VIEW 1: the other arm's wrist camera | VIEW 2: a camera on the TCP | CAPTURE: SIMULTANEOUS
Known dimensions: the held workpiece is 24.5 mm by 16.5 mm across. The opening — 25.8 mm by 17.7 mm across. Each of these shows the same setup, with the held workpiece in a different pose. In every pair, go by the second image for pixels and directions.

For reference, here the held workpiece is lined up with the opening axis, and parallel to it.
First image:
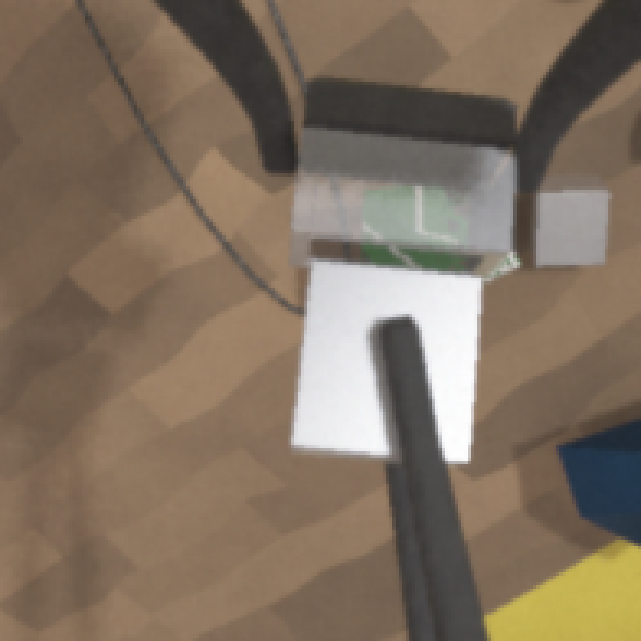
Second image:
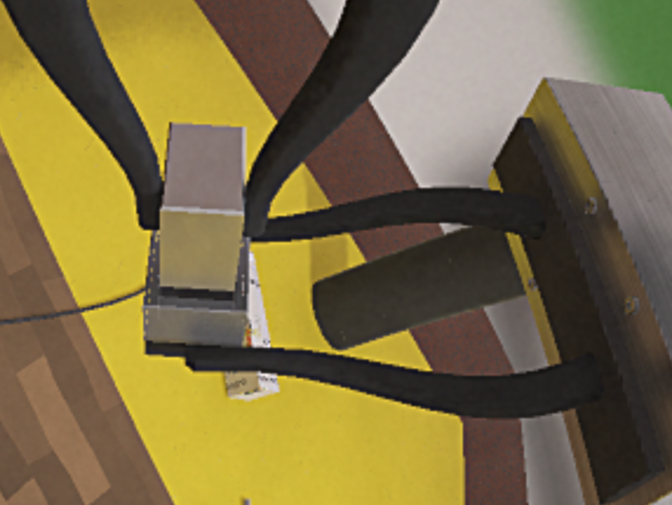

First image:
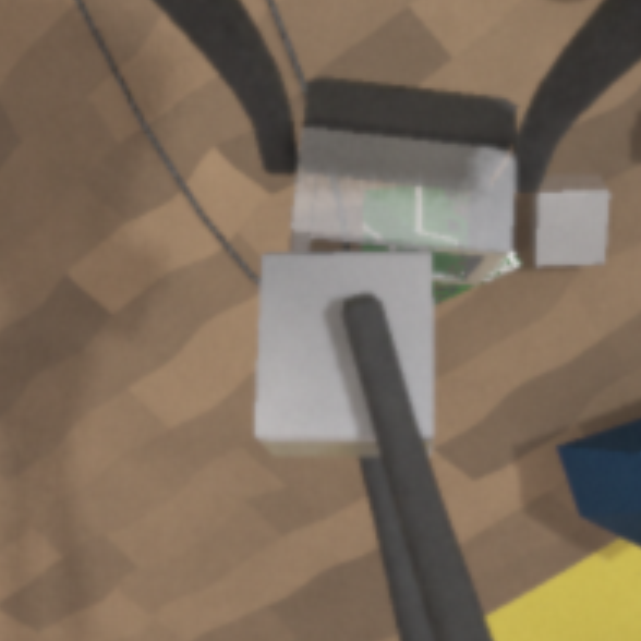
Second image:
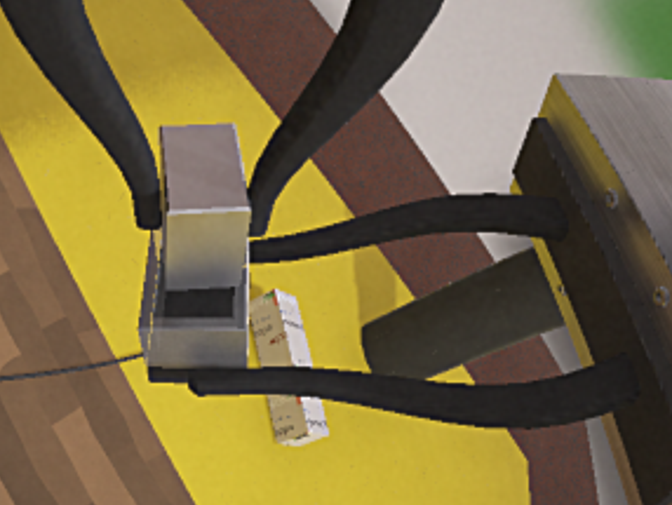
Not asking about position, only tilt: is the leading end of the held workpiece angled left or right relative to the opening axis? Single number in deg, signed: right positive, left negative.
-5.4

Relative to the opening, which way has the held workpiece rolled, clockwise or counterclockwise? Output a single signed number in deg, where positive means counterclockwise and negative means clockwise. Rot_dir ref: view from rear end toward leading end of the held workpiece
8.3

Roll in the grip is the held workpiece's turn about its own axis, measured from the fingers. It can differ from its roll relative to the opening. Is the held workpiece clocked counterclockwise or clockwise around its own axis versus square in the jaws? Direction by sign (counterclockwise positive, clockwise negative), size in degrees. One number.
8.3

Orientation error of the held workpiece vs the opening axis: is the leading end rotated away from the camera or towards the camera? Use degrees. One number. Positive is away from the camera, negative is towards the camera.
5.2

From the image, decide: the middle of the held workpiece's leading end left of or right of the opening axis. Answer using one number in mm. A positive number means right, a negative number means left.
1.1
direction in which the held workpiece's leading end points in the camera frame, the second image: [0.01, 0.64, 0.77]

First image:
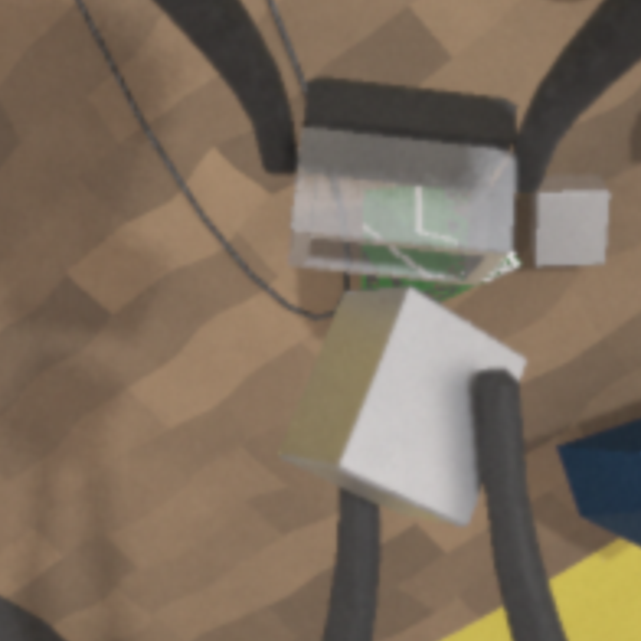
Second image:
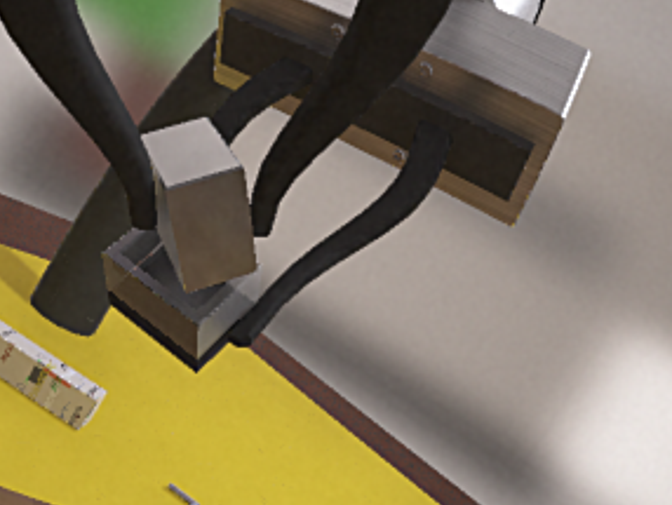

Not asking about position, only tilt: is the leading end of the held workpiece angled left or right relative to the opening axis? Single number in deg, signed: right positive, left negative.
9.0

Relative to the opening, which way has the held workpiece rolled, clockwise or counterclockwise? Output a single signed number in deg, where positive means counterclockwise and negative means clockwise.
-30.6

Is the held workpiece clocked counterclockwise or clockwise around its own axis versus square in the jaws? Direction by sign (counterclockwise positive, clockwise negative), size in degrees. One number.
19.4

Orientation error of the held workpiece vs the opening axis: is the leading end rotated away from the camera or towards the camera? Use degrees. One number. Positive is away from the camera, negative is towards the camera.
-14.1

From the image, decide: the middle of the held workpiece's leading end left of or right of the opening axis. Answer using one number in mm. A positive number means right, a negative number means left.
5.6
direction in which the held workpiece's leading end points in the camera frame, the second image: [0.18, 0.81, 0.56]

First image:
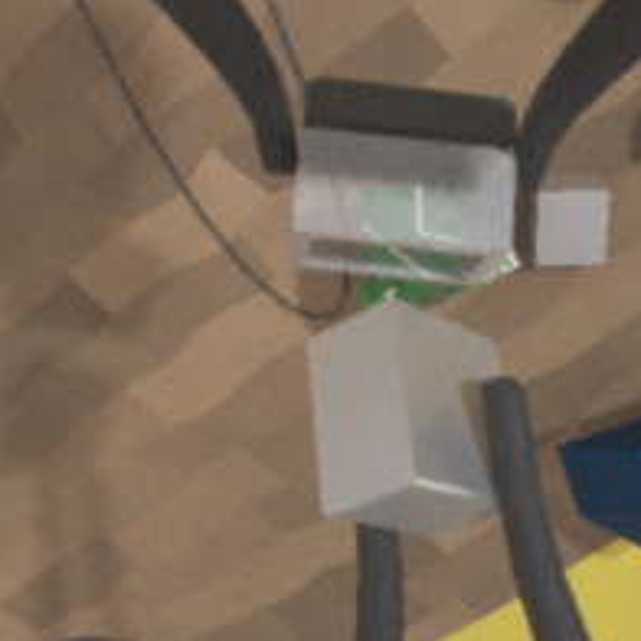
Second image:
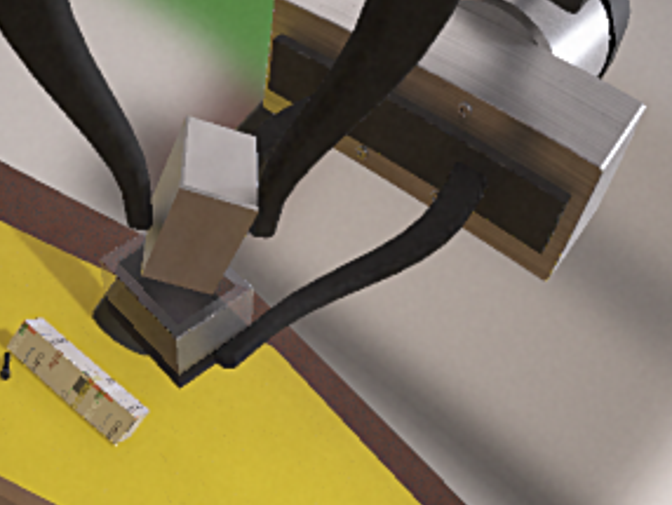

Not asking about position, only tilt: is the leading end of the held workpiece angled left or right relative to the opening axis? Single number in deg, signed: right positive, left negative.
-20.7

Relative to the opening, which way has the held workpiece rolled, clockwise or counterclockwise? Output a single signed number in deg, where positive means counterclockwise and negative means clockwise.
-42.4

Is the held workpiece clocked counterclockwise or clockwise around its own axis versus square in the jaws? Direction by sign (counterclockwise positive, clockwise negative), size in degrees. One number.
0.5

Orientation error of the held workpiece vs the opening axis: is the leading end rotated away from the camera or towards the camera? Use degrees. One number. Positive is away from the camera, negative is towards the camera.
-2.9

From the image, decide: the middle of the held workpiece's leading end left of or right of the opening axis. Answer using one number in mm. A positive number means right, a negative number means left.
1.5
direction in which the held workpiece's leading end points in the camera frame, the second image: [-0.29, 0.70, 0.66]

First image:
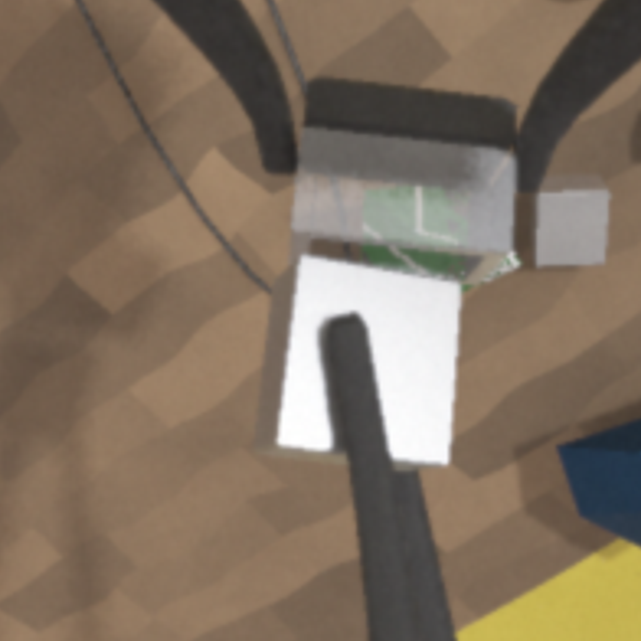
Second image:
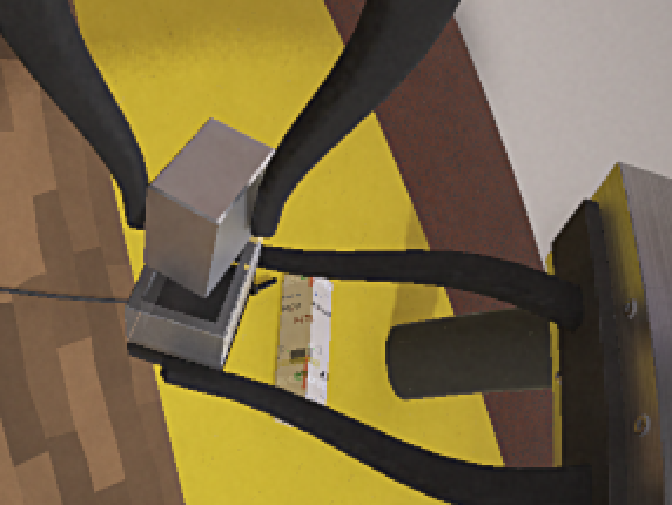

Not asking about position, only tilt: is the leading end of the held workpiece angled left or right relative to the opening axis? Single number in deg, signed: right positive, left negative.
-2.8

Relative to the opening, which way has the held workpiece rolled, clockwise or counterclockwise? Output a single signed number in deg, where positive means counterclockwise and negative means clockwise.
-13.5

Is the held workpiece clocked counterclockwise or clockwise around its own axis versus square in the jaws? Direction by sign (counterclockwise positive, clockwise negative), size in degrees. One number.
-28.8

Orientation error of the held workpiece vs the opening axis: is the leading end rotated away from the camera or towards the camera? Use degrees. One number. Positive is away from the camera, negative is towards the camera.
0.6

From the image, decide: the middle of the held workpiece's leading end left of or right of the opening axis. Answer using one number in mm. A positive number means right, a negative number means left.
1.0
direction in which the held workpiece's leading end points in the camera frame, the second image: [-0.03, 0.62, 0.78]
